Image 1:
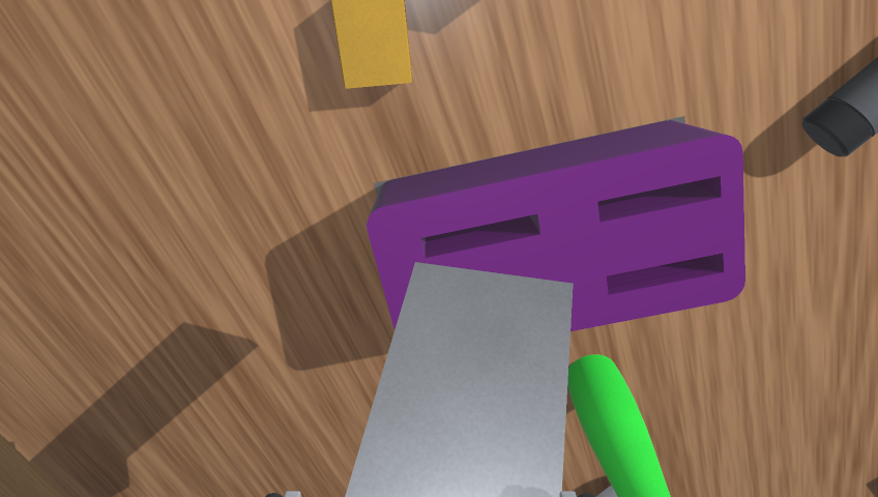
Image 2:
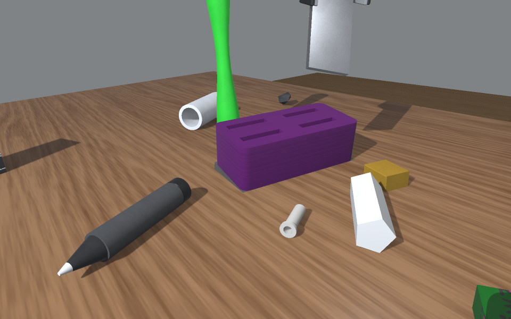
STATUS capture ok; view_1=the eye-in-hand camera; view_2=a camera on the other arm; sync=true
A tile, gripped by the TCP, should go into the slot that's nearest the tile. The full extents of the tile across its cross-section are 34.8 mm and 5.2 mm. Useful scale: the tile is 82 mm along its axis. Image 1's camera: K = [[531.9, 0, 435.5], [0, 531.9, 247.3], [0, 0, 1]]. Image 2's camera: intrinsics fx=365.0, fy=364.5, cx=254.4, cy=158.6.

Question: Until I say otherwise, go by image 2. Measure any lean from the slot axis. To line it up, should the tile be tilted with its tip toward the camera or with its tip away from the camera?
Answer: Tilt it 32° with its tip away from the camera.

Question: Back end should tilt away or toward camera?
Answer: toward

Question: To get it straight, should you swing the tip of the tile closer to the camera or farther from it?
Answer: farther

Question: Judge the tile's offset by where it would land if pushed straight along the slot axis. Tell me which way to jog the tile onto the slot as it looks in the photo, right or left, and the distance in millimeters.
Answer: Left, 3 millimeters

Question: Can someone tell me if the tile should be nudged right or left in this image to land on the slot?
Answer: It should be nudged left.

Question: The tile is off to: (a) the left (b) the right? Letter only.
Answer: b

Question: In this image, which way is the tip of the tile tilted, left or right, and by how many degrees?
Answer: Right, 3 degrees

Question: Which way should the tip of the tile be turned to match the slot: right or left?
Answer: Left

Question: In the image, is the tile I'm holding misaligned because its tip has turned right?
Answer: Yes

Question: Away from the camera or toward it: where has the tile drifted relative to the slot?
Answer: Toward it

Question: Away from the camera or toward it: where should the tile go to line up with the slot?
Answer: Away from it
